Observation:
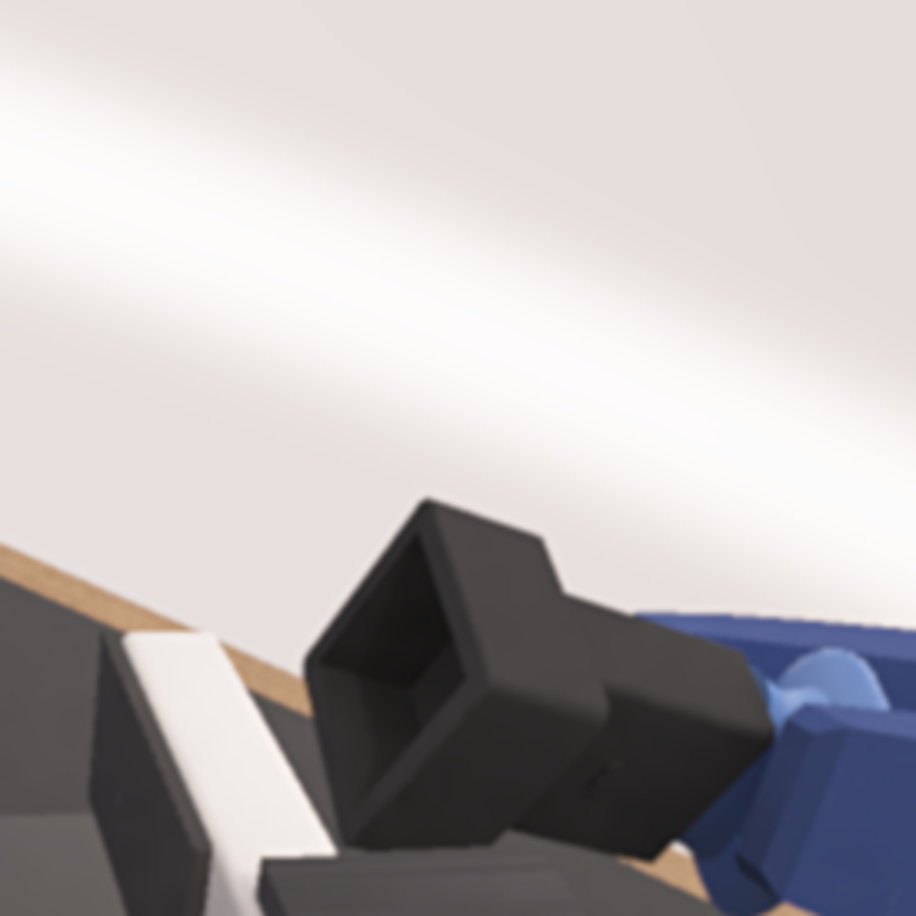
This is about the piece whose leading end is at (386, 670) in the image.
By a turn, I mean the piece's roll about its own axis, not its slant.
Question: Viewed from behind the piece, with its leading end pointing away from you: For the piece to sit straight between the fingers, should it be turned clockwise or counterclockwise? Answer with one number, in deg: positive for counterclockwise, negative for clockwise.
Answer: -29
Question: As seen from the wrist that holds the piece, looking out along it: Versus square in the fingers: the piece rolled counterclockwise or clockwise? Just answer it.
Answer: Counterclockwise
